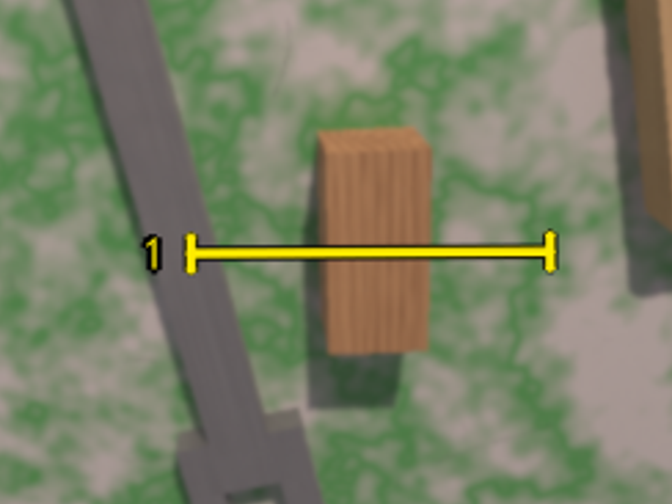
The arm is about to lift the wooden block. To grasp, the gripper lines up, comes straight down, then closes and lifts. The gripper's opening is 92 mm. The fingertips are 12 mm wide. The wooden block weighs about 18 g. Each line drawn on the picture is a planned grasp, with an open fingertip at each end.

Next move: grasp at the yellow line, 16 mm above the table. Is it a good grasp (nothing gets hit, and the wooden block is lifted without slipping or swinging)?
Yes.
